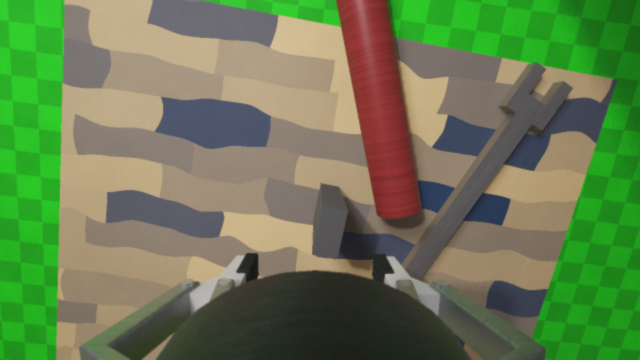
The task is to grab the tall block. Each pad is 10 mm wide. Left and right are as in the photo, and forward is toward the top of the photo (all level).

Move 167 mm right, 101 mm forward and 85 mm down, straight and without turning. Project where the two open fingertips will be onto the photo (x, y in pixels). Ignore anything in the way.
(503, 82) and (581, 83)

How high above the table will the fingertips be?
4 mm

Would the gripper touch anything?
Yes

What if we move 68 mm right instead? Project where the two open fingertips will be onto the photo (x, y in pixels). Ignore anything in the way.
(391, 263) and (503, 264)

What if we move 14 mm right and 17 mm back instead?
(287, 295) and (398, 296)

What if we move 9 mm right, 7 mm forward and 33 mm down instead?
(282, 228) and (376, 229)

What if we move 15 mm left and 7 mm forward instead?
(229, 251) and (344, 252)
